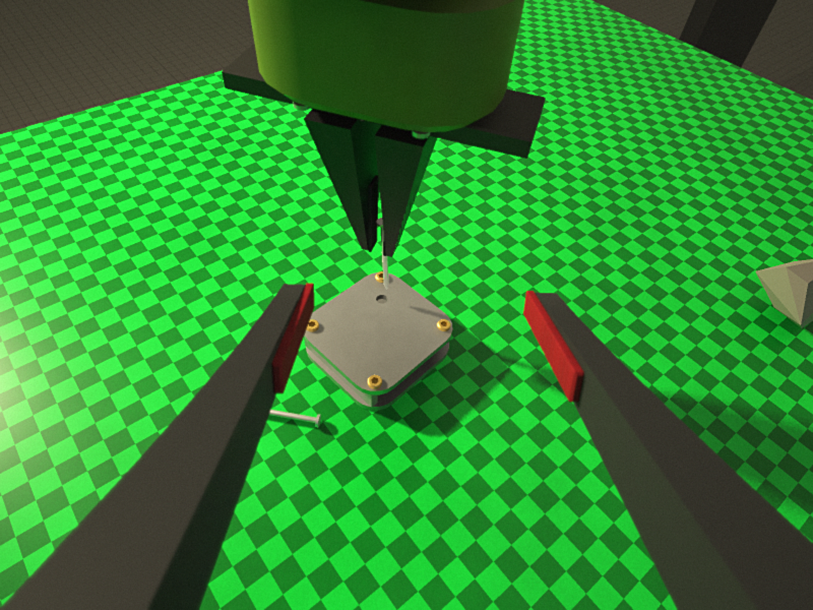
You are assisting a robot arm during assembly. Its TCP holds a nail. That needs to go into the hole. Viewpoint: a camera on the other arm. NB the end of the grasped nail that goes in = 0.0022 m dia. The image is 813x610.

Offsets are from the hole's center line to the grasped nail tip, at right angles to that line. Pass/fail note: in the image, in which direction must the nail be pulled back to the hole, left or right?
Left
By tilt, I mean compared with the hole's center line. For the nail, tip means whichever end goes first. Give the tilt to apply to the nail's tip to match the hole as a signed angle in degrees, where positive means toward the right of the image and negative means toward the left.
-4°
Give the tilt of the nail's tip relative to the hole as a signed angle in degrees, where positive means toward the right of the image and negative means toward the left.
+4°
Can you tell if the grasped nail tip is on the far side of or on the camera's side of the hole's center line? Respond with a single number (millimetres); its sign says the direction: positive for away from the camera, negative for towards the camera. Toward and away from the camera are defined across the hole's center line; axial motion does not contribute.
0.0
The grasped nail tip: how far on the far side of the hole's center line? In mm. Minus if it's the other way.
0.0
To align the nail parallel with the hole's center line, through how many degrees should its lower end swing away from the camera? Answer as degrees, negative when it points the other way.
6
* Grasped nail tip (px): [386, 289]
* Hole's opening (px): [381, 299]
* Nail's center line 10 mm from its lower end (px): [385, 271]
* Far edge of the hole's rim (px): [382, 294]
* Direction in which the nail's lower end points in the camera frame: [0.01, 0.71, 0.70]
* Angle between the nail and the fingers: 7°
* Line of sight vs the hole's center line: 40°
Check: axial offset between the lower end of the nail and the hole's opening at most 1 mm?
No
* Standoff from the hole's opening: 6.0 mm
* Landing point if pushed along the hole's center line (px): [386, 299]
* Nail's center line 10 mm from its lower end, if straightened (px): [387, 273]
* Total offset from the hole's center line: 1.8 mm
